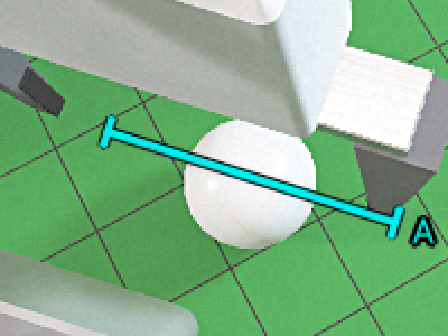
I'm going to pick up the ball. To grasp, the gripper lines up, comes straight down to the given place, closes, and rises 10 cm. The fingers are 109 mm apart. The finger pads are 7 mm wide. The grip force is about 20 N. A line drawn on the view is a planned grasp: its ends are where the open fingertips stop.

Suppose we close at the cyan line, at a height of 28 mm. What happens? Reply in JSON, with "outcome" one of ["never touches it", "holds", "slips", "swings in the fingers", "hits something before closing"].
{"outcome": "holds"}
